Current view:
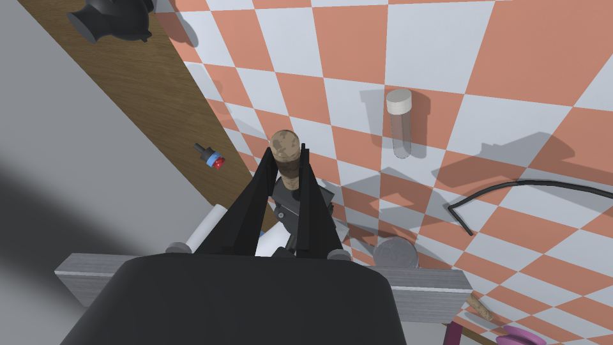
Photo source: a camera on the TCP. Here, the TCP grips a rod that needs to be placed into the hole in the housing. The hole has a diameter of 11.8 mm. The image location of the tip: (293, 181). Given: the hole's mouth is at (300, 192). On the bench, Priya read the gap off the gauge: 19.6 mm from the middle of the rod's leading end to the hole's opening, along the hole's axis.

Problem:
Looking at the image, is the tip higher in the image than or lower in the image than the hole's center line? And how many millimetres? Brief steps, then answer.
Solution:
Tip at (293, 181), hole at (300, 192)
Gap along the axis ≈ 19.6 mm
Pushed straight in, it lands at (294, 188)
Its miss has a component of 4.1 px up in the image
Scale that way ≈ 1.4 px/mm
Offset = 4.1 / 1.4 = 2.9 mm
=> Higher, 2.9 mm
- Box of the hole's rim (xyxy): [291, 184, 308, 200]
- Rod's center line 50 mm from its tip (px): (286, 152)
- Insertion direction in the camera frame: [0.00, 0.28, 0.96]
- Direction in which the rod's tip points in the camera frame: [0.00, 0.28, 0.96]
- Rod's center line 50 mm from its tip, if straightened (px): (286, 152)
